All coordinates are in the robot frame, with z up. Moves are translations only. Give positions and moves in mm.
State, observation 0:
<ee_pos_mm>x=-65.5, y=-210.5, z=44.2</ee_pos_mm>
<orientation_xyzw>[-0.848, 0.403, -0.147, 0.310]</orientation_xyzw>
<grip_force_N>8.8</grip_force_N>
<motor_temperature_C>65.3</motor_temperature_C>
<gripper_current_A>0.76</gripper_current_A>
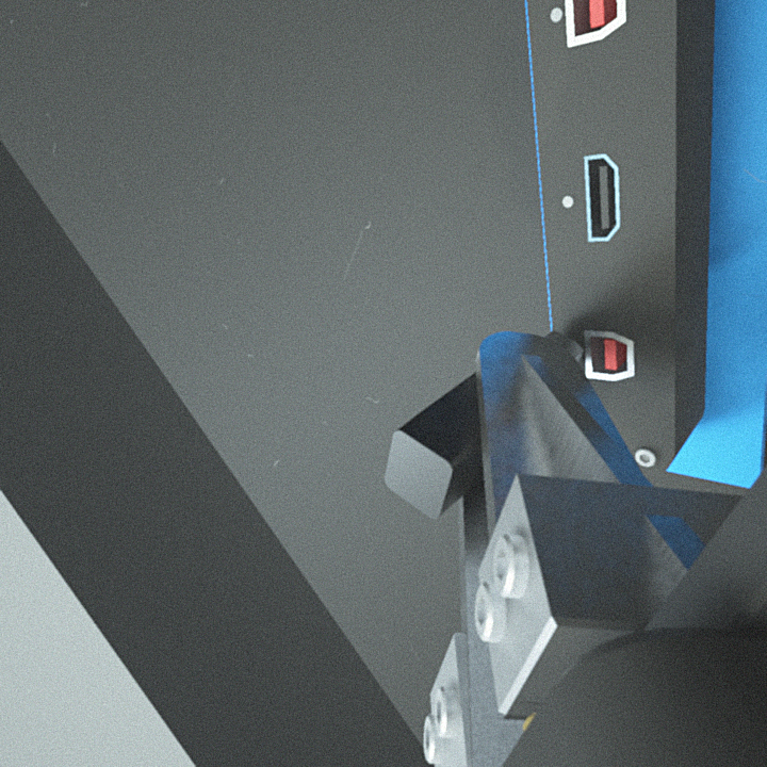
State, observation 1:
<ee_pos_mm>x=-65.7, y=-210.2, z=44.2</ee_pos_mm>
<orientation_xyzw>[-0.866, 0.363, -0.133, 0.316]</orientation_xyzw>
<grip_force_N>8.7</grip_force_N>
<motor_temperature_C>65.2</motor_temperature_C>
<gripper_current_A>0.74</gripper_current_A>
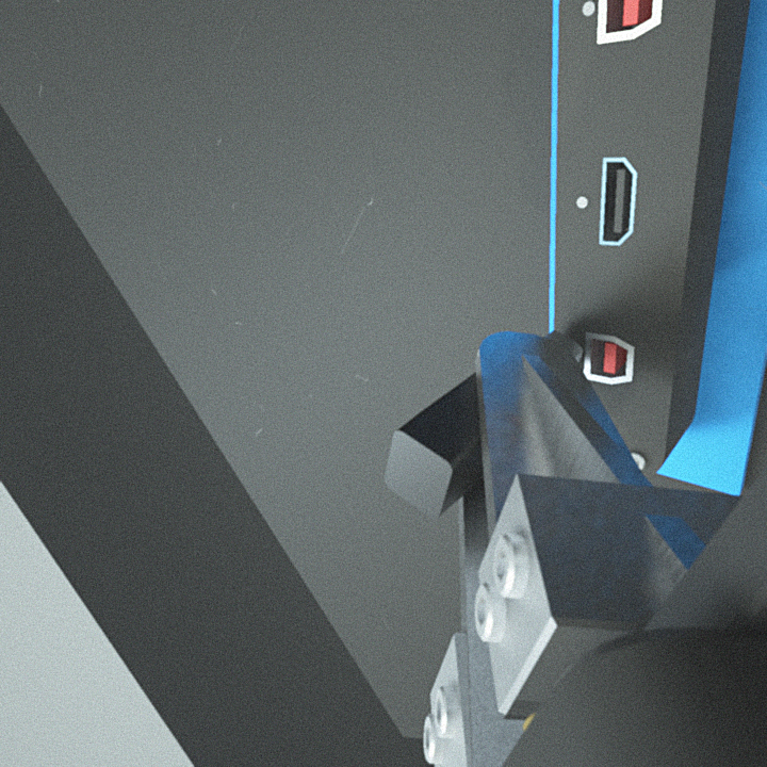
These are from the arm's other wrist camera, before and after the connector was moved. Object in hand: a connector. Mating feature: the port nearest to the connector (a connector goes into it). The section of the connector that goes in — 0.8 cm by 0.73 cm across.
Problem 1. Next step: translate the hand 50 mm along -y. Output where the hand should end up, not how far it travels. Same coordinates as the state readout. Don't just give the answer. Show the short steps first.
Now at x=-65.7, y=-210.2, z=44.2
Move by x=0.0, y=-50.0, z=0.0
x: -65.7 + 0.0 = -65.7
y: -210.2 - 50.0 = -260.2
z: 44.2 + 0.0 = 44.2
=> x=-65.7, y=-260.2, z=44.2
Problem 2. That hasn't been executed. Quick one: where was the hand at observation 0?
x=-65.5, y=-210.5, z=44.2
